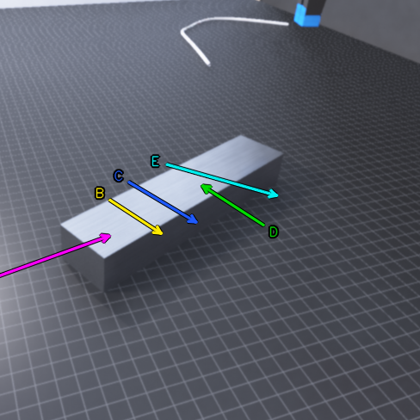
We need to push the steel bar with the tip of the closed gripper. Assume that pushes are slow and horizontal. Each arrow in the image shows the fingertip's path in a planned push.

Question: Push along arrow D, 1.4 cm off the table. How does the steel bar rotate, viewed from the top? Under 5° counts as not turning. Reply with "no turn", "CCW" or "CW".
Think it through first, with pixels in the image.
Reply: The push goes from [263, 225] to [202, 185].
In the image, it goes mostly left.
The center of mass is at [184, 200].
The push's line passes above the center of mass.
Pushing left, above the center of mass, turns it counterclockwise.
Answer: CCW
